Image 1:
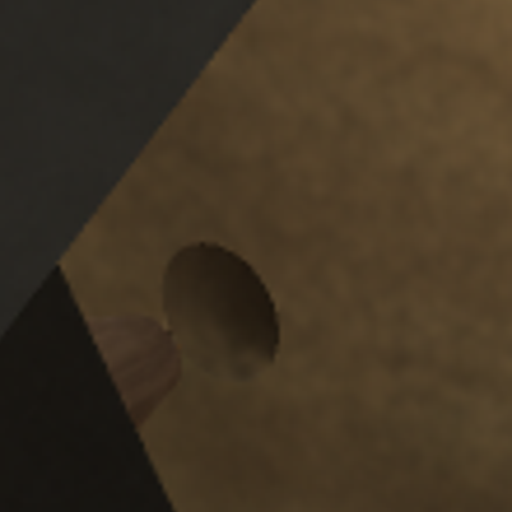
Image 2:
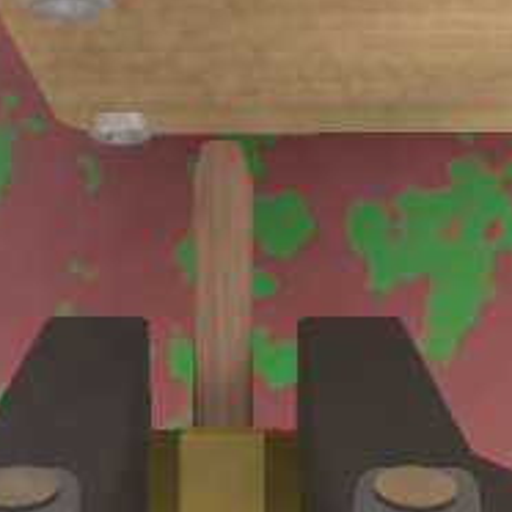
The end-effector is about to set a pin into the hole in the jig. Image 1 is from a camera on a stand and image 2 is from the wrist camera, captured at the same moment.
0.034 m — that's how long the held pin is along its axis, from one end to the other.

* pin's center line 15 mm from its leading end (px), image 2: (222, 329)
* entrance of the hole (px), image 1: (220, 313)
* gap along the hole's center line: 4.4 mm
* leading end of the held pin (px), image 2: (222, 144)
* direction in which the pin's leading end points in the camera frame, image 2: [0.00, -0.99, 0.13]
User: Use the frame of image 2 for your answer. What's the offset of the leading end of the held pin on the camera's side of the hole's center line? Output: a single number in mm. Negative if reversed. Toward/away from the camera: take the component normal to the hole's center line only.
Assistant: -0.1
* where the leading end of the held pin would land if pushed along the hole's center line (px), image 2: (222, 91)
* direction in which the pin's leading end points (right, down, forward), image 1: [0.51, -0.41, 0.76]
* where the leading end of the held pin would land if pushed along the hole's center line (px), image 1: (220, 314)
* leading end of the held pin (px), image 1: (147, 354)
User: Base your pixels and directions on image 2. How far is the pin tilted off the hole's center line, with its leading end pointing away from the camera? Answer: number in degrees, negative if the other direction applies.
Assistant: 0.0
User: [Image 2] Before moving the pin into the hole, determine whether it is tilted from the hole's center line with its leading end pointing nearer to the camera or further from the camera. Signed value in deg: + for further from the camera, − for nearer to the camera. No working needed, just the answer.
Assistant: 0.0
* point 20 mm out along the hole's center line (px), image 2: (222, 336)
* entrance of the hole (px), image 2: (221, 91)
